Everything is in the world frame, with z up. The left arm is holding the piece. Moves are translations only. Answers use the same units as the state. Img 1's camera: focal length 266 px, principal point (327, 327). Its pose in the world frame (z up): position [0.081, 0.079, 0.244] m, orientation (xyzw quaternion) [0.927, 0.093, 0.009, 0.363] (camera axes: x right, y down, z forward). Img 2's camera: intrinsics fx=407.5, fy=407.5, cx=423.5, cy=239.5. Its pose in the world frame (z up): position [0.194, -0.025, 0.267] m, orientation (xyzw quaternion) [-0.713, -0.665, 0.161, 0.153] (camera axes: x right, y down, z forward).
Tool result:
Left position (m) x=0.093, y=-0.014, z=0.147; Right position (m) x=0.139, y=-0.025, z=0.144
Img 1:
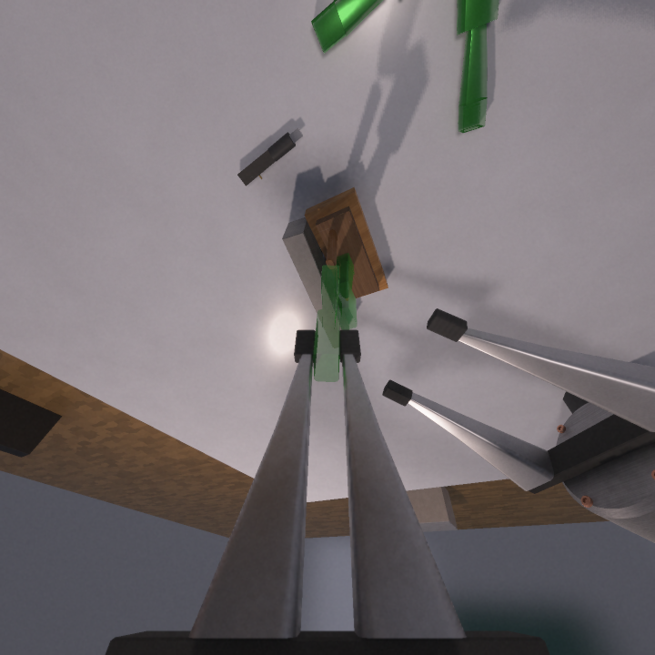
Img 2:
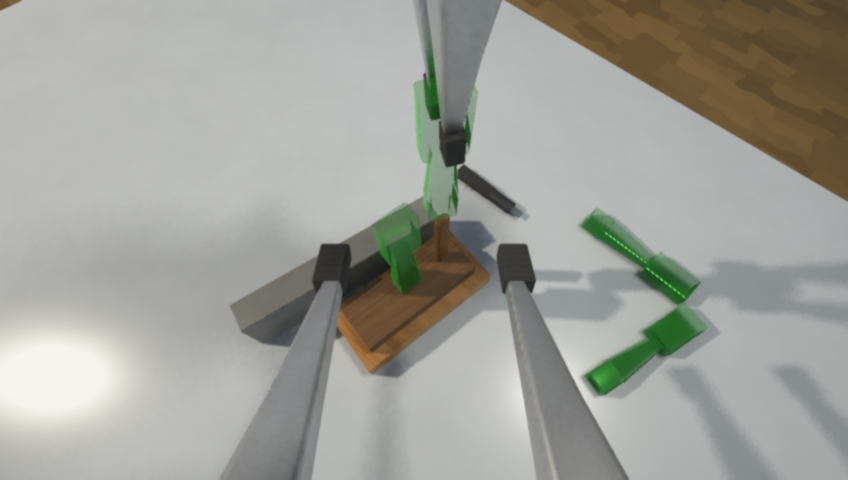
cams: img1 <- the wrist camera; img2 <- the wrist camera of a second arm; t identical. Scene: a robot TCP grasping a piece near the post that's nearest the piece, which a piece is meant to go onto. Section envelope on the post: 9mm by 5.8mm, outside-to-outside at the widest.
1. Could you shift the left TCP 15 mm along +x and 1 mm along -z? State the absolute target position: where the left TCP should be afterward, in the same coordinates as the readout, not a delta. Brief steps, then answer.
Now at x=0.093, y=-0.014, z=0.147
Move by x=0.015, y=0.000, z=-0.001
x: 0.093 + 0.015 = 0.108
y: -0.014 + 0.000 = -0.014
z: 0.147 - 0.001 = 0.146
So: x=0.108, y=-0.014, z=0.146
